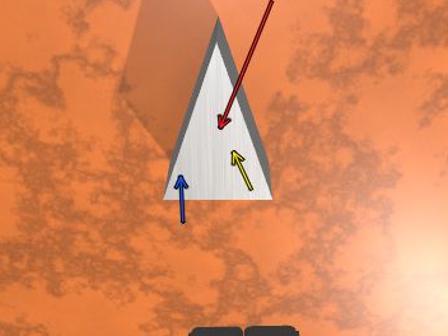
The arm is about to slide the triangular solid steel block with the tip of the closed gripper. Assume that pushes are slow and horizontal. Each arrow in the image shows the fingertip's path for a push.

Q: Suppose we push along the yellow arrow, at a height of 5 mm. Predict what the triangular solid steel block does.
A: It slides along with almost no turn.
